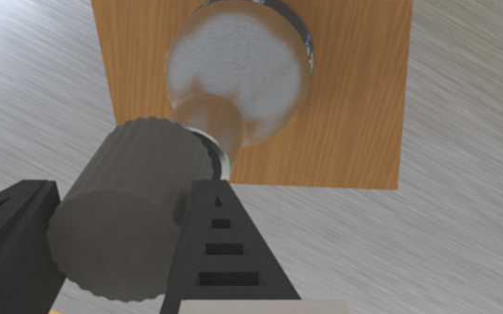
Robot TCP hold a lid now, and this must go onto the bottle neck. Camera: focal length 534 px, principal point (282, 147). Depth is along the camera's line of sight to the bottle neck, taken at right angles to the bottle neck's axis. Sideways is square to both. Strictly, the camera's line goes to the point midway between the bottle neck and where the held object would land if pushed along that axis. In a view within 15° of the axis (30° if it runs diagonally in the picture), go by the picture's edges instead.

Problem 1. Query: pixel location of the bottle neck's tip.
(186, 166)

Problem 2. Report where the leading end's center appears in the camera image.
(156, 167)

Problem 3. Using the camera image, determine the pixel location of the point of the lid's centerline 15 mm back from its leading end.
(136, 210)

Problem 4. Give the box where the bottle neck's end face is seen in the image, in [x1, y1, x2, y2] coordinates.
[144, 127, 229, 202]

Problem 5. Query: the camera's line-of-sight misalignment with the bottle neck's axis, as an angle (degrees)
35

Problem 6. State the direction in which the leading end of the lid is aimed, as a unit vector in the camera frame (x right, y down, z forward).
[0.03, -0.48, 0.88]

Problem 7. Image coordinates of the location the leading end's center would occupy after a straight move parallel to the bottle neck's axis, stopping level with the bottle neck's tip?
(164, 155)

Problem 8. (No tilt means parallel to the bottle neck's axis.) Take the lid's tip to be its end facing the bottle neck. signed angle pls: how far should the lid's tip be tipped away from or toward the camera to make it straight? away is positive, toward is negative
-3°

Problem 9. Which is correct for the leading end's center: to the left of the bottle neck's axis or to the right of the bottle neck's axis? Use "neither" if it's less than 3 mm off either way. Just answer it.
left

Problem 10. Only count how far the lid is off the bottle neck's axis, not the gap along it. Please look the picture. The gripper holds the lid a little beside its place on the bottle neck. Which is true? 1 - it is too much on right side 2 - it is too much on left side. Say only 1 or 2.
2

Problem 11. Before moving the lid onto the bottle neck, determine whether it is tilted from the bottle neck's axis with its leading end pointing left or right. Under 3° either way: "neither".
left

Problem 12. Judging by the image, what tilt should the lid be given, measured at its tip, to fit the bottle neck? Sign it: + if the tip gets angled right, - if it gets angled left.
4°
